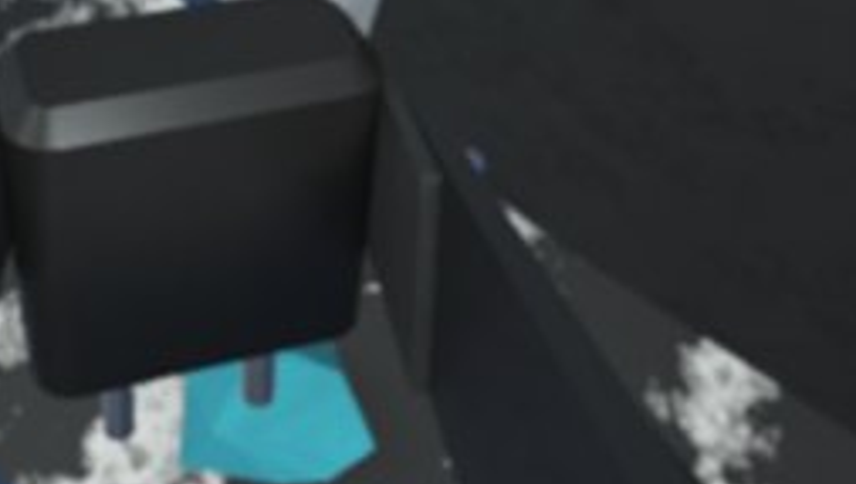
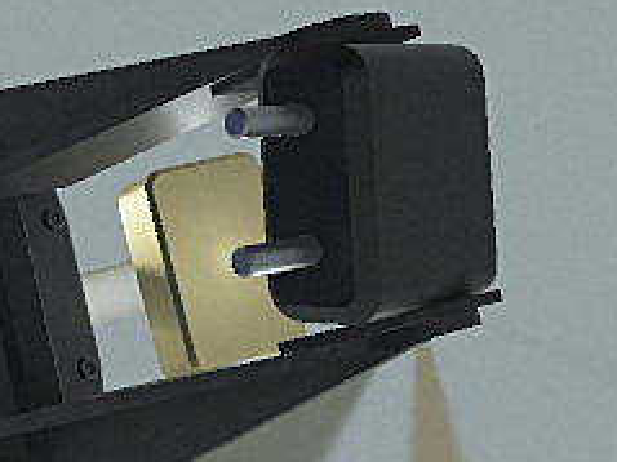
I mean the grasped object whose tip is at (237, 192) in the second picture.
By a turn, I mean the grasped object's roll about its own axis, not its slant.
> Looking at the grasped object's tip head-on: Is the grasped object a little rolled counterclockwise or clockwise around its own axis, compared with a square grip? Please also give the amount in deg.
Clockwise, 15°

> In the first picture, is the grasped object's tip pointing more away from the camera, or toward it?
Away

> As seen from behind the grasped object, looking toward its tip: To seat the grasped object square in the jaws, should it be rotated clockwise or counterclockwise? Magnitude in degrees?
Clockwise, 15°
